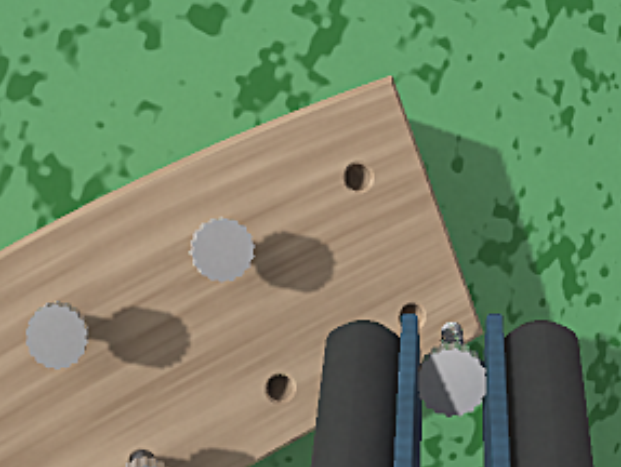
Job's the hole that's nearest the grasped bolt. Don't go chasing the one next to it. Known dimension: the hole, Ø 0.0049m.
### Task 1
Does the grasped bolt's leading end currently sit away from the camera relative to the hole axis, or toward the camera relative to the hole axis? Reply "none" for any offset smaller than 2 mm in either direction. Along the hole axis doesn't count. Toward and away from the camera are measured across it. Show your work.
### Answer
Tip at (452, 332), hole at (412, 316)
Gap along the axis ≈ 9.1 mm
Pushed straight in, it lands at (429, 322)
Its miss has a component of 17.6 px away from the camera
Scale that way ≈ 4.61 px/mm
Offset = 17.6 / 4.61 = 3.8 mm
Answer: away

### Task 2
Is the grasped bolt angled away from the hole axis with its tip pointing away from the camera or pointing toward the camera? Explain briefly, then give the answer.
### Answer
Tip at (452, 332)
30 mm back along its center line: (452, 380)
If it were straight, that would be at (554, 374)
The difference has a component of 75.8 px toward the camera
At about 5.76 px/mm, that's 75.8 / 5.76 = 13.2 mm
Its rear end leans asin(13.2 / 30) = 26° that way, so its tip points away from the camera
Answer: away

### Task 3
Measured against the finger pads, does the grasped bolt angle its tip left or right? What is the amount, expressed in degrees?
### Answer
0°

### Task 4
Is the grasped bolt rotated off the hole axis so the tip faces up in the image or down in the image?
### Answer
up

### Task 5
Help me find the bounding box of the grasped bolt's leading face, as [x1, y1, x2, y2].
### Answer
[441, 321, 463, 342]

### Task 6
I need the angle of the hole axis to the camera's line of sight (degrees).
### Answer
28°

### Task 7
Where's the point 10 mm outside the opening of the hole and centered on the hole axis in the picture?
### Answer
(437, 327)
